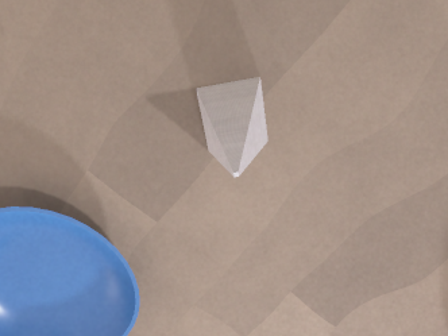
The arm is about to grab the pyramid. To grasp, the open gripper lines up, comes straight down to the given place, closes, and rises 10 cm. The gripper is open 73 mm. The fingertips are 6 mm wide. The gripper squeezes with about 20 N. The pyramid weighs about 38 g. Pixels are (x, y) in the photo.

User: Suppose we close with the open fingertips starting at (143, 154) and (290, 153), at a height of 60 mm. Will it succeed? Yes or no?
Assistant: Yes
